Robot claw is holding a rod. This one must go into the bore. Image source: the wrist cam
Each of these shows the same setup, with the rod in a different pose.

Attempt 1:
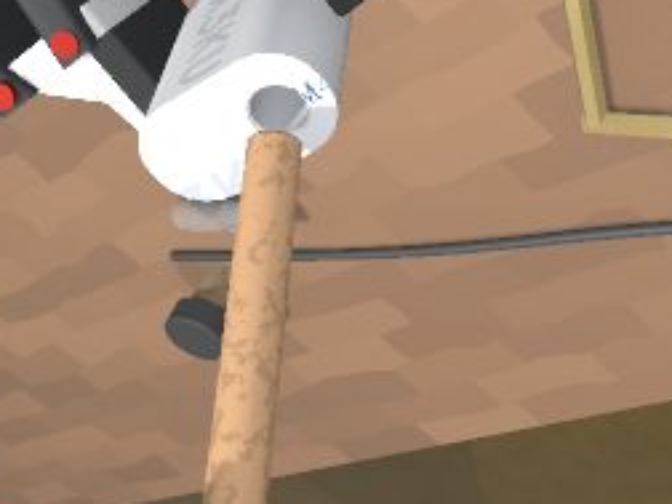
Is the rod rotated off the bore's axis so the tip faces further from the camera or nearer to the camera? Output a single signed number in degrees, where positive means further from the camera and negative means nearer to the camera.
-32.9
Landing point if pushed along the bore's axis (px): (279, 122)

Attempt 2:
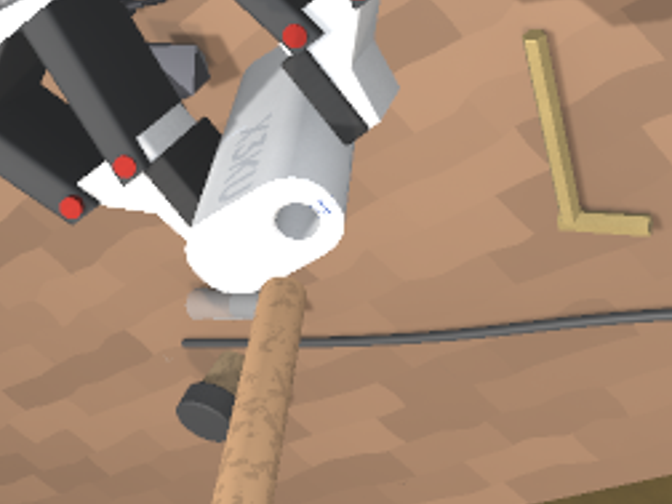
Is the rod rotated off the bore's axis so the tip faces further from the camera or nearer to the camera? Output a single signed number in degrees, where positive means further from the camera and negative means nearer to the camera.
0.0
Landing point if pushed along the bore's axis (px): (297, 223)

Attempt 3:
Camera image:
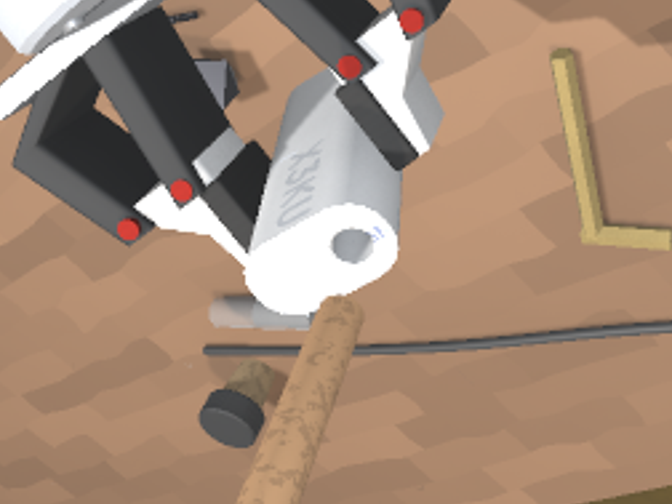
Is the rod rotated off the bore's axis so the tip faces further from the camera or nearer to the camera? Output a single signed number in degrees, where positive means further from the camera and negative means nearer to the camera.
2.1
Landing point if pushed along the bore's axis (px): (352, 224)

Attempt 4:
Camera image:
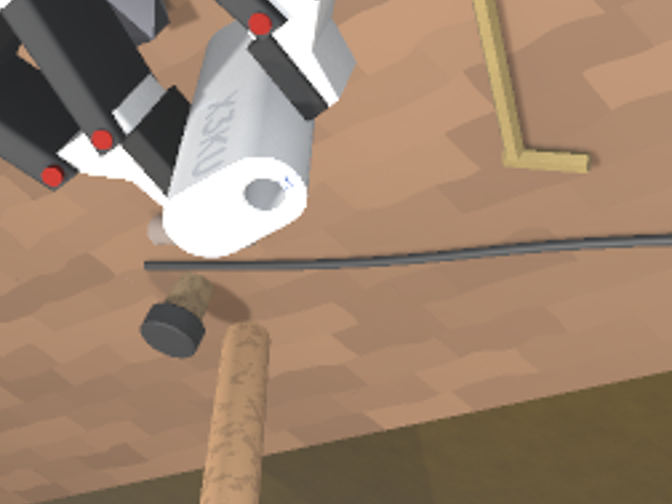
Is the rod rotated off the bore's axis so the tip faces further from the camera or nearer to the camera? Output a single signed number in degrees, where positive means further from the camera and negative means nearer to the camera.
14.4
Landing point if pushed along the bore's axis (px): (268, 188)

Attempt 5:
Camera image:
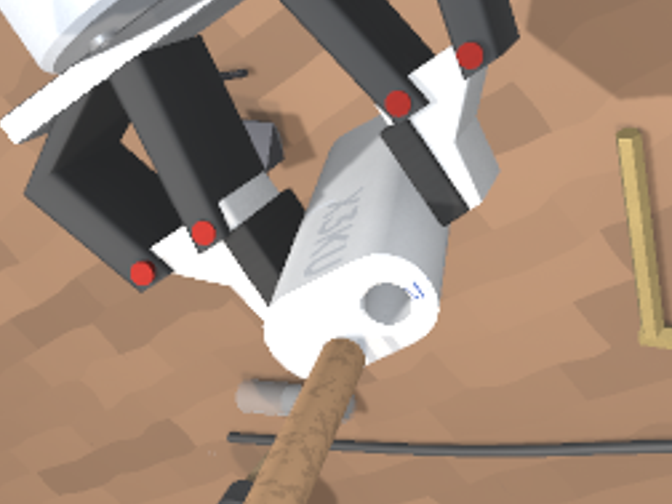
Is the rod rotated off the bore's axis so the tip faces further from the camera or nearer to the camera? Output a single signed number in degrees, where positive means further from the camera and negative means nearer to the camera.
4.9
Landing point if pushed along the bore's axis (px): (344, 354)

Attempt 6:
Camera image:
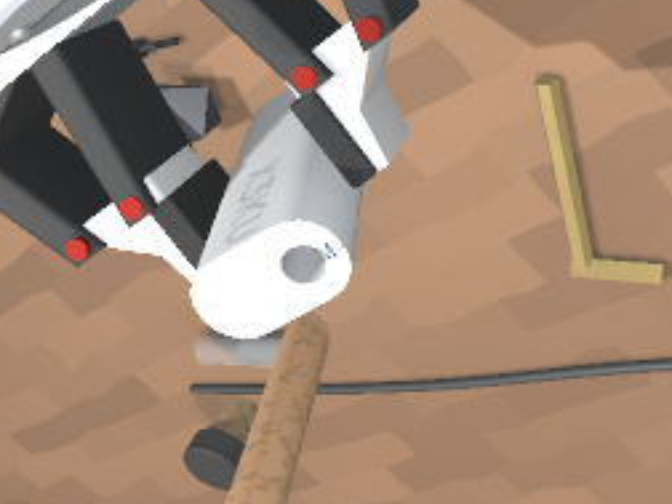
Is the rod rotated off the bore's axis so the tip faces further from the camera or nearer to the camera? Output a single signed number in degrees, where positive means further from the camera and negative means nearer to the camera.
5.5
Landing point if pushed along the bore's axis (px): (317, 285)

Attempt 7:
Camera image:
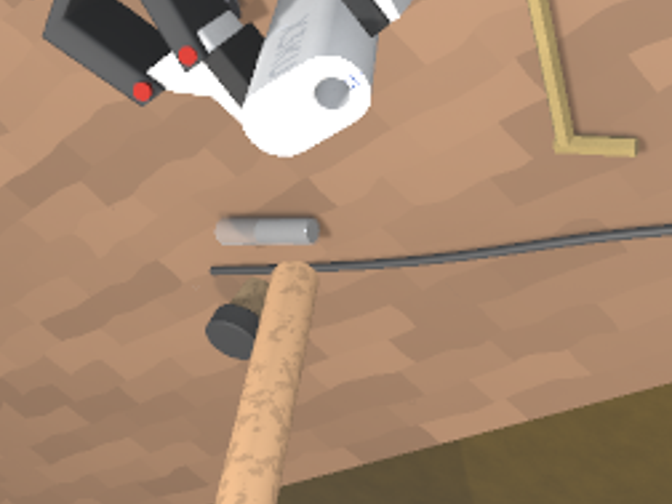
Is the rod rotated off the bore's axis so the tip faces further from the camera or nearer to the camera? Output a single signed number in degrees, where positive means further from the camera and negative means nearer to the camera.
-2.8
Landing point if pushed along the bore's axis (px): (334, 75)

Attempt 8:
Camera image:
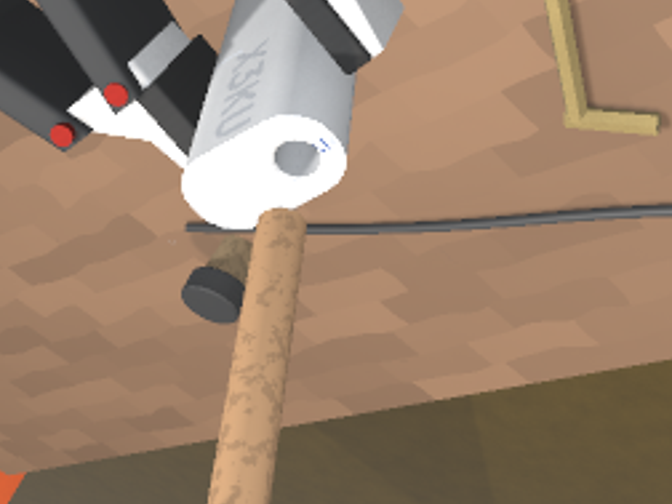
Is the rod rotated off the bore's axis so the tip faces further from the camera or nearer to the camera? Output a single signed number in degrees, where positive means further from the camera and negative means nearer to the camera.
-7.8
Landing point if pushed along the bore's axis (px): (296, 143)
